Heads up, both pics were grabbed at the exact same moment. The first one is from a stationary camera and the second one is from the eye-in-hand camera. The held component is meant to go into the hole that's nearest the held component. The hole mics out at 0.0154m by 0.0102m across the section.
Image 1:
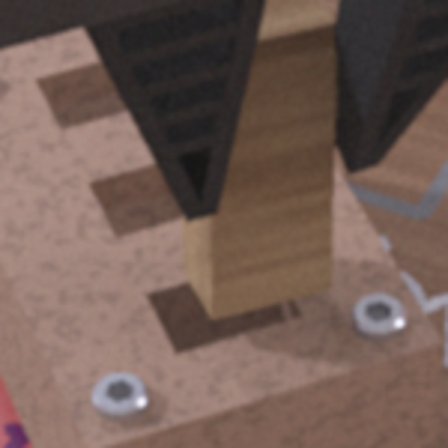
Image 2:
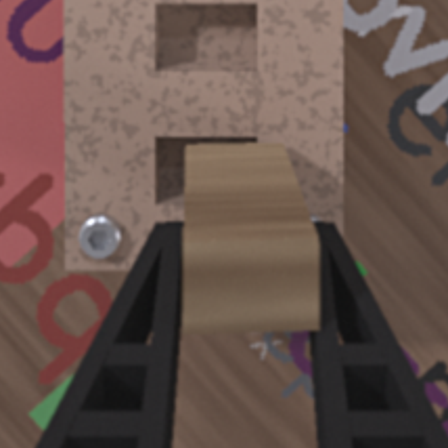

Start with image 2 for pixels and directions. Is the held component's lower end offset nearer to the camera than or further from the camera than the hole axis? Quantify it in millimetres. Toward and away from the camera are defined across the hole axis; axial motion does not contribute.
0 mm
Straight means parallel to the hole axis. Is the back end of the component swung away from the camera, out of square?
No
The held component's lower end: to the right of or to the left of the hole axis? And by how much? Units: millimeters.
right, 4 mm
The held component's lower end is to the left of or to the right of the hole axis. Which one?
right
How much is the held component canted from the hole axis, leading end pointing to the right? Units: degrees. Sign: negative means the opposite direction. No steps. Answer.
-3
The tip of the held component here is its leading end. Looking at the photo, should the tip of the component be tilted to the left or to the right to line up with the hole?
To the right.
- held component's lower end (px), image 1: [257, 280]
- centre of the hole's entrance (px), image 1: [223, 305]
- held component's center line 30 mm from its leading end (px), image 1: [256, 58]
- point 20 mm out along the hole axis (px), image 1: [217, 176]
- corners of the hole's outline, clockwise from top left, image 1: [145, 294], [269, 257], [303, 316], [176, 355]
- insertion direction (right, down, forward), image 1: [0.03, 0.63, 0.78]
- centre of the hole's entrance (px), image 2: [206, 171]
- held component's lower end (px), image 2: [234, 176]
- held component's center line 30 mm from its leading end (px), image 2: [248, 264]
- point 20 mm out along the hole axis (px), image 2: [199, 239]
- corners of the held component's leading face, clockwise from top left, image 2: [185, 144], [283, 142], [283, 207], [185, 210]
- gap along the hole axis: 2 mm
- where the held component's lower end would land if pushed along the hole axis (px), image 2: [234, 170]
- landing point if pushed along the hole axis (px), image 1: [258, 293]
